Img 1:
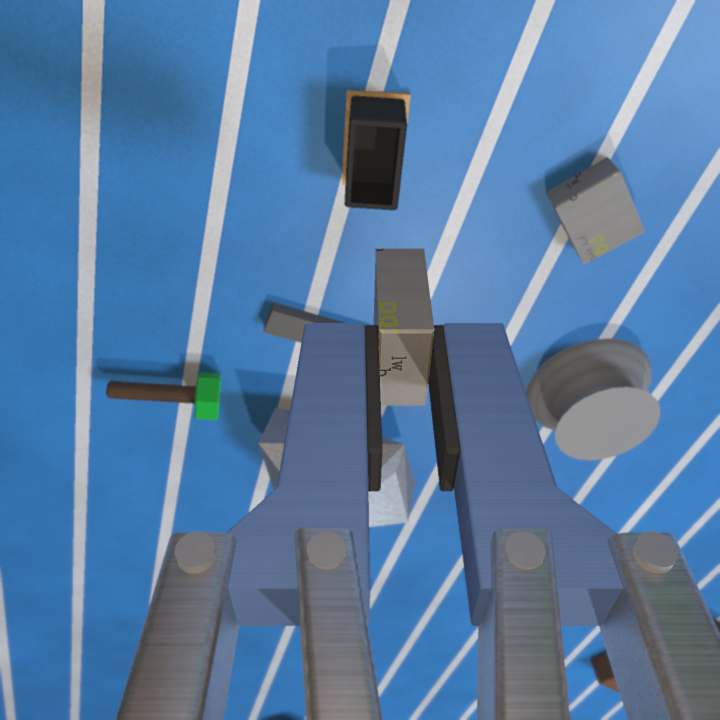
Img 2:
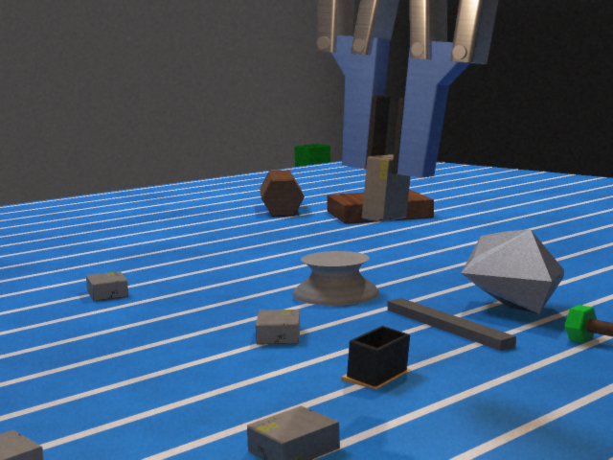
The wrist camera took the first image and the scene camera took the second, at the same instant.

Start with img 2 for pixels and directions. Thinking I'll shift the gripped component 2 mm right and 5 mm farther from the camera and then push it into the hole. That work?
No. That move goes the wrong way. Swing the gripped component's rear end 4.4° closer to the camera, pivoting on its leading end. Roll it 3.4° clockwise, as seen from its rear end. Move the gripped component 2 mm right and 5 mm closer to the camera. Then guide it straight in.
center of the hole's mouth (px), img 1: (374, 166)
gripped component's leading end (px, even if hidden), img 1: (397, 286)
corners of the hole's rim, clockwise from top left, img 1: (355, 124), (400, 127), (392, 205), (350, 202)
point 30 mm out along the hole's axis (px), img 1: (374, 232)
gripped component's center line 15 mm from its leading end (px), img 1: (401, 341)
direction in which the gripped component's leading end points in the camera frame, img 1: [0.00, -0.70, 0.71]
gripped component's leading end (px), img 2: (384, 218)
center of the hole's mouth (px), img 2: (380, 337)
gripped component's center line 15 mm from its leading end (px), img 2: (388, 176)
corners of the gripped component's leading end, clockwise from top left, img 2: (363, 218), (386, 214), (404, 217), (382, 222)
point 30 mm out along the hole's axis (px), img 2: (387, 258)
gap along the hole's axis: 43 mm
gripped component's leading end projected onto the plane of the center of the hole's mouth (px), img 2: (374, 331)
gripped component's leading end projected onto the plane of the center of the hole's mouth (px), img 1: (392, 180)
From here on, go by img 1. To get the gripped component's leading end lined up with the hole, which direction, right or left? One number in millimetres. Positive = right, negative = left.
-4
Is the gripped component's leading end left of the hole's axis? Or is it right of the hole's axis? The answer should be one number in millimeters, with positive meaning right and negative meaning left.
4
